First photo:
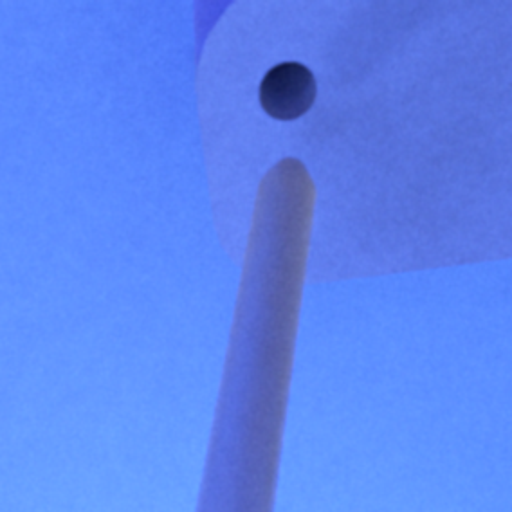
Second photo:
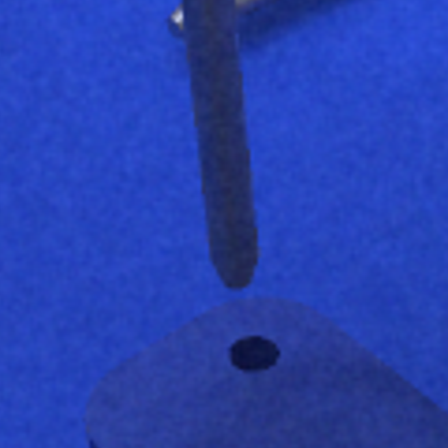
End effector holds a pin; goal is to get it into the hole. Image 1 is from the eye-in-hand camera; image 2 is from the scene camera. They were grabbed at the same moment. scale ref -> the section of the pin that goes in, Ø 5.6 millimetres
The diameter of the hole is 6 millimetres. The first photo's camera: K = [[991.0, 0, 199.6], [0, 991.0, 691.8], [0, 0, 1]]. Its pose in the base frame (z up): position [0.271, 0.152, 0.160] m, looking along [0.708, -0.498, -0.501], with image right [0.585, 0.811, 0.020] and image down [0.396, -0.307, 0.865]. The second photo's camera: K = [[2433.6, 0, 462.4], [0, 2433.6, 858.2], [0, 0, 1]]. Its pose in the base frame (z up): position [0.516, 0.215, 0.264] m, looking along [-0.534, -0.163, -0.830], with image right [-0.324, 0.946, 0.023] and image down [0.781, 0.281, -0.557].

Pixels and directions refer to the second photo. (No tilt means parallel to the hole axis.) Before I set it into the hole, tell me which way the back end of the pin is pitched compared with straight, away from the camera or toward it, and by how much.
Away from the camera by 10°

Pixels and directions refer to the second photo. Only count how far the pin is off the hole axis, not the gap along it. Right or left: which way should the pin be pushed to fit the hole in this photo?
It should be pushed to the right.

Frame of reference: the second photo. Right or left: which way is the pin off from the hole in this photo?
It's off to the left.

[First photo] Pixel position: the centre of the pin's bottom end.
(289, 174)

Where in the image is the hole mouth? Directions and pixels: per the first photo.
(287, 91)

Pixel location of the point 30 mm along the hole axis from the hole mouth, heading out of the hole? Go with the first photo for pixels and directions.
(310, 287)

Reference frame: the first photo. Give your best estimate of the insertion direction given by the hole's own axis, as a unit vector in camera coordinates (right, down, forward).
[-0.02, -0.87, 0.50]

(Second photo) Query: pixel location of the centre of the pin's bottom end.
(237, 280)

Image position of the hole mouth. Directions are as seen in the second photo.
(254, 354)

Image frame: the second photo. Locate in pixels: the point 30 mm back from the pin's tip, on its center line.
(211, 36)

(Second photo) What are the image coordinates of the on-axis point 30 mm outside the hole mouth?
(240, 151)

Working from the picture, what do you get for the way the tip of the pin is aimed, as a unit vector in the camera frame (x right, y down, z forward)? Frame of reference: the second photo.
[0.02, 0.68, 0.73]

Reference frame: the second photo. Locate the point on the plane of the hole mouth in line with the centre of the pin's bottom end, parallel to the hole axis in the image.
(242, 356)

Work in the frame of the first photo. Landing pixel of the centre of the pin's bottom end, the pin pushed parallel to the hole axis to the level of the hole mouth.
(282, 105)

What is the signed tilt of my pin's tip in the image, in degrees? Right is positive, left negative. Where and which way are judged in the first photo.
8°
